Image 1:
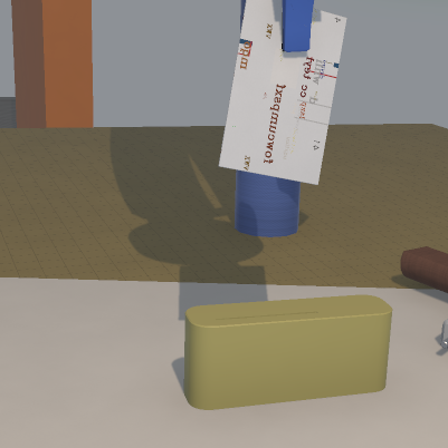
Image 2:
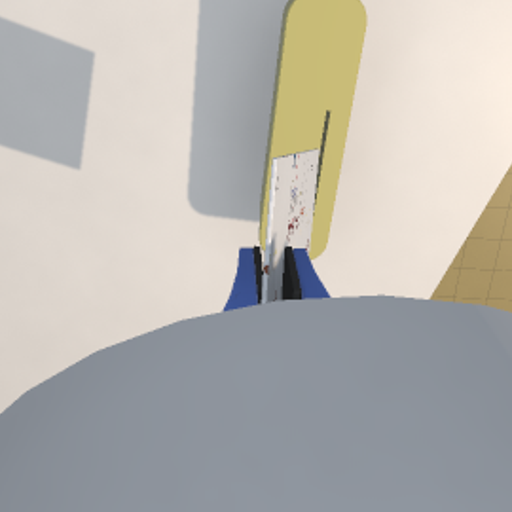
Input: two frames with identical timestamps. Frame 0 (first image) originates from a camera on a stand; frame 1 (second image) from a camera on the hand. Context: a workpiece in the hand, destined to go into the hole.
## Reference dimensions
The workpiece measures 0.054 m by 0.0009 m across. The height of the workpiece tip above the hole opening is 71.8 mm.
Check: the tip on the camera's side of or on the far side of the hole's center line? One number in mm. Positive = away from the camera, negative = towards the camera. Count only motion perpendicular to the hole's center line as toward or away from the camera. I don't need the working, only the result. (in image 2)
-3.2

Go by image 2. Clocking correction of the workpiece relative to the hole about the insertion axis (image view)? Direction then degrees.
CW 3 deg

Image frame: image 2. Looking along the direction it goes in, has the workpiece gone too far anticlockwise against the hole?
Yes

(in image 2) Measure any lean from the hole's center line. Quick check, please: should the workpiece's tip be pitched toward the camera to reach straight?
Yes

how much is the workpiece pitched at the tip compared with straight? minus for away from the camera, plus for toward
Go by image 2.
-14°

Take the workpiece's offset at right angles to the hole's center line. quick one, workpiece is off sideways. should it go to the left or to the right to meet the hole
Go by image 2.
to the right

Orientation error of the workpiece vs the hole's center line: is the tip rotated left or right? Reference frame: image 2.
right

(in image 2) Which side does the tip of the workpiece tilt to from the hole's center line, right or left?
right

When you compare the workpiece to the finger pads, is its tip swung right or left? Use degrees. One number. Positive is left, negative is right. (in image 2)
-14
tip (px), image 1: [269, 176]
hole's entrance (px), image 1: [267, 315]
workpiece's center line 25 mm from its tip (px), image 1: [277, 126]
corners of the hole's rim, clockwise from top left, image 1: [216, 318], [315, 311], [317, 312], [217, 320]
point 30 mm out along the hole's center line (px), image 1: [270, 260]
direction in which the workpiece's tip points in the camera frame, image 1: [-0.17, 0.98, 0.06]
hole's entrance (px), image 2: [317, 176]
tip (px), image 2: [309, 235]
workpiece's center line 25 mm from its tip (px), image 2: [300, 249]
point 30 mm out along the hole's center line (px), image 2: [324, 198]
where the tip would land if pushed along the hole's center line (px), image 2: [298, 173]
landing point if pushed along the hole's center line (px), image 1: [263, 310]

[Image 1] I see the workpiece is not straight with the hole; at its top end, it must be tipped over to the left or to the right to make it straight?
It must be tipped to the left.

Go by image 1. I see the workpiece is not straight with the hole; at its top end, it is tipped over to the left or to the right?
It is tipped to the right.

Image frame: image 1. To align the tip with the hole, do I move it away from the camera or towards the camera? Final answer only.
towards

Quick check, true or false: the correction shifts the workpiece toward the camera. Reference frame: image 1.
True
